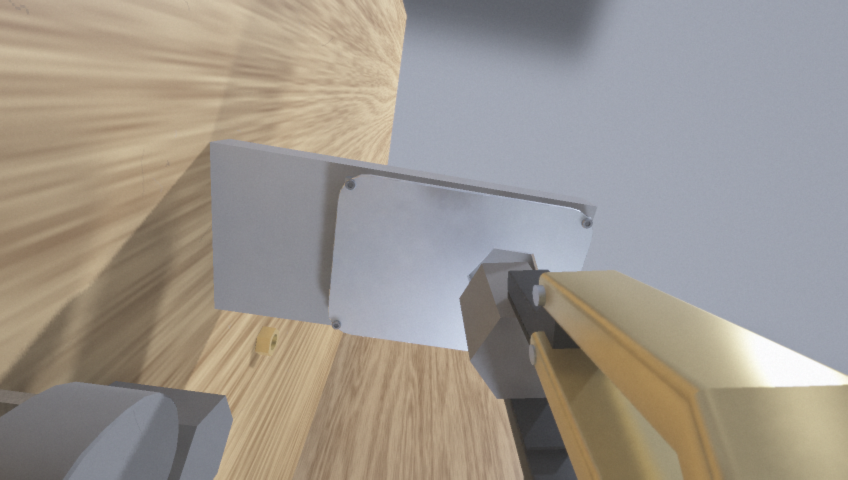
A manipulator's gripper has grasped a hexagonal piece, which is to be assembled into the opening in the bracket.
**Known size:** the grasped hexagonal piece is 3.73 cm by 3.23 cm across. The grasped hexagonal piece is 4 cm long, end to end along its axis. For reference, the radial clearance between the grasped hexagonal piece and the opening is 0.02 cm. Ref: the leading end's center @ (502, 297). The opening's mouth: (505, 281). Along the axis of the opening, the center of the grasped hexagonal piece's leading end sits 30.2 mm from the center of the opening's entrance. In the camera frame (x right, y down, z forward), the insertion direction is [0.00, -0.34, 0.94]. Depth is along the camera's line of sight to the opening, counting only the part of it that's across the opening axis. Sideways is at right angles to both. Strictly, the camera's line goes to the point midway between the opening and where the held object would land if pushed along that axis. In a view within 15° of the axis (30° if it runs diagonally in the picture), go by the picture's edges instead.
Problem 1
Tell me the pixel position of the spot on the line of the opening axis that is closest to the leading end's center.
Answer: (519, 312)

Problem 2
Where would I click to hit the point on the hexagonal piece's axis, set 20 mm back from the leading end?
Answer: (513, 324)

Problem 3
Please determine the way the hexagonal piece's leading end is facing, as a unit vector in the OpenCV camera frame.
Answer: [0.00, -0.36, 0.93]

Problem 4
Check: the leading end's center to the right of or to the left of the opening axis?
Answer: Left

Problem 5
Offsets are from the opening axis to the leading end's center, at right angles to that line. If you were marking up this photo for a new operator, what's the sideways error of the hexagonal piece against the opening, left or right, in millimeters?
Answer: Left, 3.9 mm

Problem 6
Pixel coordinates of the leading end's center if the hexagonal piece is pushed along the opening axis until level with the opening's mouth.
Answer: (490, 268)

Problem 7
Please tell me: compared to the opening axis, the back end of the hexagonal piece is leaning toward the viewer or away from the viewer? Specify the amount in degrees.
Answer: 1° away

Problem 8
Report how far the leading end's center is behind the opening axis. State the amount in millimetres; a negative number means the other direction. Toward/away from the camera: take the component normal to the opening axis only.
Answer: -10.1

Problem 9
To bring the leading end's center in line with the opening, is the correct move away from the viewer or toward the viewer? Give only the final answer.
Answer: Away

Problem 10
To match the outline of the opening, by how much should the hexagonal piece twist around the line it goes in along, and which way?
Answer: Clockwise, 12°.

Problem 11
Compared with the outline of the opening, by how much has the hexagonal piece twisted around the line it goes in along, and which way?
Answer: Anticlockwise, 12°.
